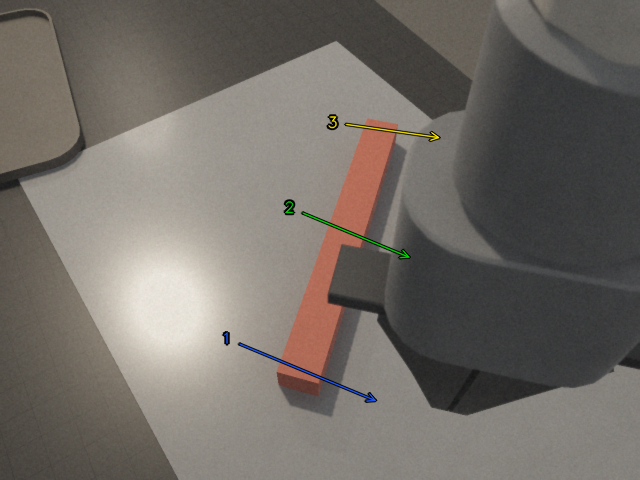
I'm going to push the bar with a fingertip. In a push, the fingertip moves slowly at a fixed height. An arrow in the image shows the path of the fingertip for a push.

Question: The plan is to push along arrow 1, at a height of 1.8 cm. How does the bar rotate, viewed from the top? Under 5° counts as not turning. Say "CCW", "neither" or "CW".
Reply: CCW

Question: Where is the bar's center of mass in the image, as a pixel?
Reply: [346, 237]
